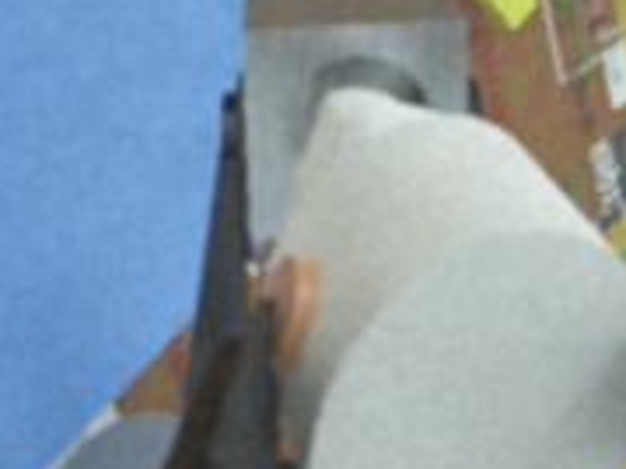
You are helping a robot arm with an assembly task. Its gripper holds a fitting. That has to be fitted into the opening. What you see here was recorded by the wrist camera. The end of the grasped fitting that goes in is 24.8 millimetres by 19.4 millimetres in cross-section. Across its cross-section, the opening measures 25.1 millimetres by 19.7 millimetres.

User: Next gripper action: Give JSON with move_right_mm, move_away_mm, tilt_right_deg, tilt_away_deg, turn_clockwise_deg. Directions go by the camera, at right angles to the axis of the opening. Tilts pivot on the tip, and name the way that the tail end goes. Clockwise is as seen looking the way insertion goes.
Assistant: {"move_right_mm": 2.9, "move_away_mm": 0.2, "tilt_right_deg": -9, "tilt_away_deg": -3, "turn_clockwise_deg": -21}
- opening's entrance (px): (358, 130)
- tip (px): (345, 160)
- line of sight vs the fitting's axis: 28 degrees
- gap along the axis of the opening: 11.6 mm
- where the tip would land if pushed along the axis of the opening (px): (341, 132)
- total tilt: 9 degrees
